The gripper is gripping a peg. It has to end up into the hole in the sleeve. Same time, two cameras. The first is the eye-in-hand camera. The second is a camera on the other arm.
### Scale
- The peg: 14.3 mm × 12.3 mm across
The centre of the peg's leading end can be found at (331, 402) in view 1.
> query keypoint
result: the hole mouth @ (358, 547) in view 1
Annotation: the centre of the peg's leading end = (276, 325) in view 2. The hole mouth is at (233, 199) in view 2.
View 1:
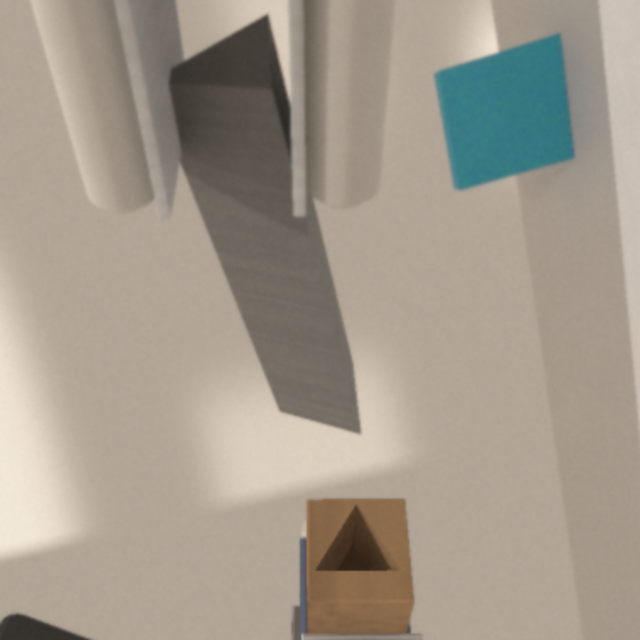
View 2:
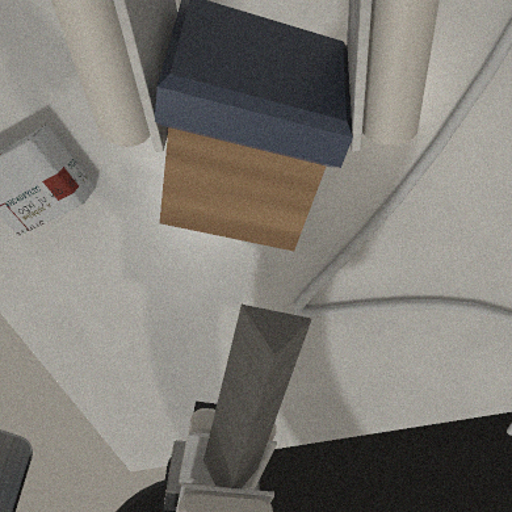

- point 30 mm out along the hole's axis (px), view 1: (369, 448)
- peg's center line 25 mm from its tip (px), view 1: (294, 281)
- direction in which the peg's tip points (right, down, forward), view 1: [0.23, 0.54, 0.81]
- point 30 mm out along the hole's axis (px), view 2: (207, 311)
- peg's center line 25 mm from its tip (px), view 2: (251, 407)
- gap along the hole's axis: 24 mm
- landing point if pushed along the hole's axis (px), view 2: (311, 238)
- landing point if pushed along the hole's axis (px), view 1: (328, 484)
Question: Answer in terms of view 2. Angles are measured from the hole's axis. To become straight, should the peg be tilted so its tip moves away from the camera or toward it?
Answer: It should be tilted so its tip moves toward the camera.
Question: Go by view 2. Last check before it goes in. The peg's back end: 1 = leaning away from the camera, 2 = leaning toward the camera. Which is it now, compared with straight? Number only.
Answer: 2
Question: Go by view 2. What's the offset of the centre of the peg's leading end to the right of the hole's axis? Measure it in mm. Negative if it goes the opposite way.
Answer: 13
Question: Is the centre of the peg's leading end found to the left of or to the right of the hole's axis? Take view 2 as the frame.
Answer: right
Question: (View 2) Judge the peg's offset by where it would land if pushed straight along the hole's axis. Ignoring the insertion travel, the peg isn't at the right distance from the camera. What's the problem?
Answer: It's too close to the camera.
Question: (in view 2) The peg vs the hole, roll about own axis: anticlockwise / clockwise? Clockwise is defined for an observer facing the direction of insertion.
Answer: clockwise
